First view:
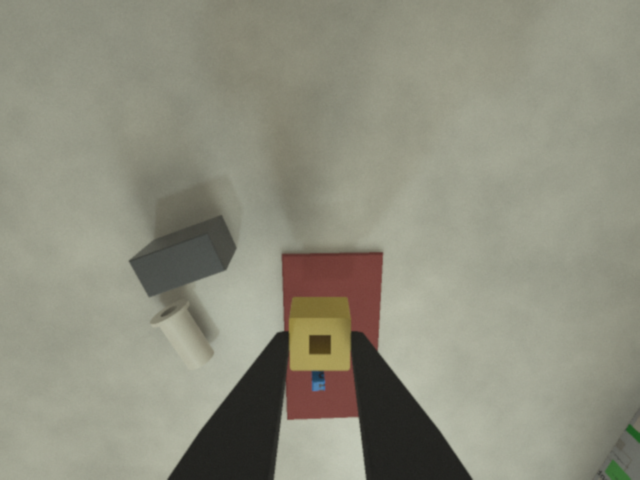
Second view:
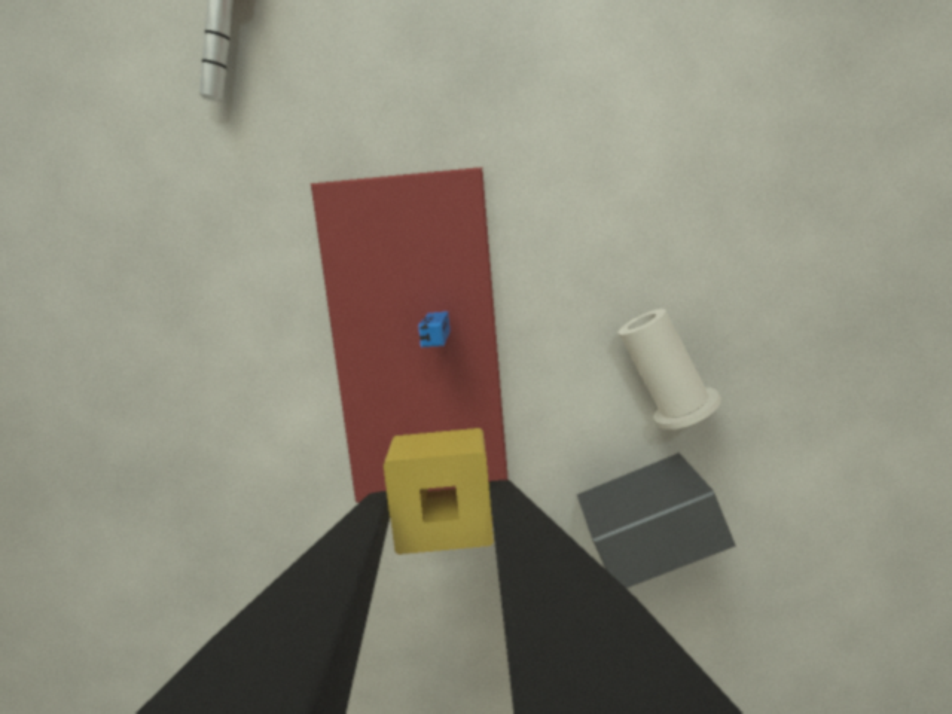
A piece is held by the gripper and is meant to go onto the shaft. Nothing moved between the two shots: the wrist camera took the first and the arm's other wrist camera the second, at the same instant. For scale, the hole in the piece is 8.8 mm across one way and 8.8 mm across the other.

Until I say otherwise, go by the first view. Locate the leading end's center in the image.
x=319, y=321

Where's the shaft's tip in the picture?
x=318, y=386

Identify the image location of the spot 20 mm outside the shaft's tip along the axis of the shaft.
x=320, y=417

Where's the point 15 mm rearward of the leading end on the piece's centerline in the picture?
x=319, y=340

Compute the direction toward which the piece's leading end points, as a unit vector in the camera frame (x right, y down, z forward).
[0.00, -0.31, 0.95]

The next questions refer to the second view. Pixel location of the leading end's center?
x=442, y=474

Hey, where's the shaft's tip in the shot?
x=430, y=335

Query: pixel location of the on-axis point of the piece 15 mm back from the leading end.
x=440, y=498

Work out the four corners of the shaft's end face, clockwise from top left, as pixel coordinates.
x=420, y=327, x=439, y=325, x=440, y=343, x=422, y=345

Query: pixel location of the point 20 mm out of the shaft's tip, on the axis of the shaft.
x=422, y=349

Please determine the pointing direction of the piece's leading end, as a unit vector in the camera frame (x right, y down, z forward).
[-0.03, -0.19, 0.98]

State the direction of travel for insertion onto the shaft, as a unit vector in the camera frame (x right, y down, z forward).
[0.02, -0.20, 0.98]

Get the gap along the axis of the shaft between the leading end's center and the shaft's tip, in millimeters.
3.7 mm

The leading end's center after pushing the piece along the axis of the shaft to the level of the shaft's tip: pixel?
x=443, y=469

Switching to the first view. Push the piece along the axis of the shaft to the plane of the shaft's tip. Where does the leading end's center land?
x=319, y=317

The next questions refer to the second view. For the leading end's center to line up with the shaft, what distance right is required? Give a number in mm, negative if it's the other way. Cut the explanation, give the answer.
-14.2

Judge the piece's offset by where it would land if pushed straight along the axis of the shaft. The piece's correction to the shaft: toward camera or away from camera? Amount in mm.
Toward camera, 34.9 mm.

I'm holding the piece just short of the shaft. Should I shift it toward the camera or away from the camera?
I should shift it toward the camera.

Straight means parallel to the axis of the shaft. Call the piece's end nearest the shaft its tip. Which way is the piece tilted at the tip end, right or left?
Left

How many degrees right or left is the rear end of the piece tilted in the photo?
2.6° right.

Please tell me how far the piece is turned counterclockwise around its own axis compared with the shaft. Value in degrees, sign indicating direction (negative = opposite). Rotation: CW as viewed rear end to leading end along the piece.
0.0
